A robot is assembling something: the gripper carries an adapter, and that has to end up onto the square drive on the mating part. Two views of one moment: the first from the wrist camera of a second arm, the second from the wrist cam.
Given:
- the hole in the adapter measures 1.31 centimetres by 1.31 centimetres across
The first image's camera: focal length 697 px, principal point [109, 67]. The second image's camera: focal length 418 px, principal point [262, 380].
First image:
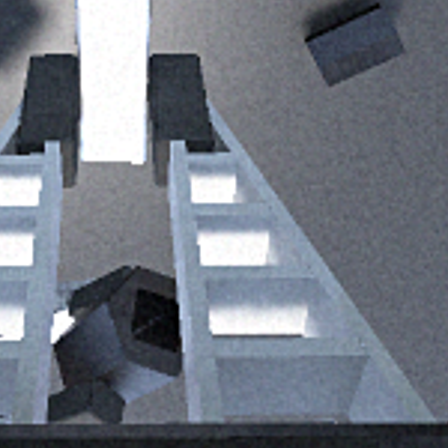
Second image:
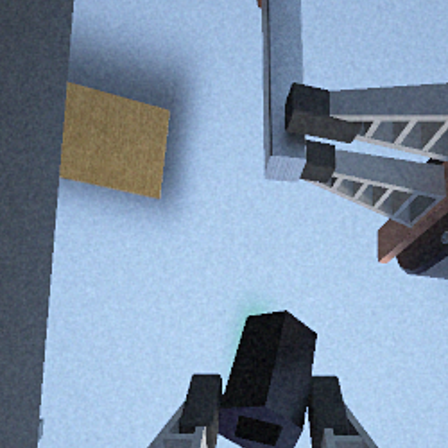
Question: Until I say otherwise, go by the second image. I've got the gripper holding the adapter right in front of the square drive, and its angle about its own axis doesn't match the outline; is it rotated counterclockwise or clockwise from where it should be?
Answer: It's rotated 3° counterclockwise from where it should be.
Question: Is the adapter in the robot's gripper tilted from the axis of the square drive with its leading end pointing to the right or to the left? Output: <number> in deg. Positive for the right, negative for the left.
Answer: 10
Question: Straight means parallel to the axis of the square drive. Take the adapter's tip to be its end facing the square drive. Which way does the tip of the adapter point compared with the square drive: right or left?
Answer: Right
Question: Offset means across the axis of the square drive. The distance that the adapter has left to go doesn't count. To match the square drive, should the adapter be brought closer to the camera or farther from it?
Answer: Closer
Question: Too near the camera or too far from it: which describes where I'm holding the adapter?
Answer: Too far from it.
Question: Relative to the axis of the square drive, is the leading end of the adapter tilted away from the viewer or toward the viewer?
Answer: away
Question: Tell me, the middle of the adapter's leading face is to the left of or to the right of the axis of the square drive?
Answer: left
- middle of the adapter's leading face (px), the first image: [157, 319]
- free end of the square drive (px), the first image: [115, 140]
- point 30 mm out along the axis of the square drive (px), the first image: [115, 243]
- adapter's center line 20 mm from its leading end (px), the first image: [123, 341]
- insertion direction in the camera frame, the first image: [-0.01, -0.83, -0.55]
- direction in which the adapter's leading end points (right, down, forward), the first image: [0.40, -0.56, -0.73]
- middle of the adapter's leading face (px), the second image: [278, 338]
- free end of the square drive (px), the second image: [284, 169]
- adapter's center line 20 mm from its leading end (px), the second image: [268, 382]
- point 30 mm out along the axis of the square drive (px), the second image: [286, 249]
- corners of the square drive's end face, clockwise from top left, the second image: [270, 155], [307, 159], [297, 182], [263, 179]
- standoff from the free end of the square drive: 58 mm
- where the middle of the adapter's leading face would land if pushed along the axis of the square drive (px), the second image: [275, 186]
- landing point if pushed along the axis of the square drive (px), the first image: [165, 137]
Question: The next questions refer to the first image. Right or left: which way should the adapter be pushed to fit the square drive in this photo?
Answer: It should be pushed to the left.
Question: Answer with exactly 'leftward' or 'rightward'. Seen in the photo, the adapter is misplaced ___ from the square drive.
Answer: rightward
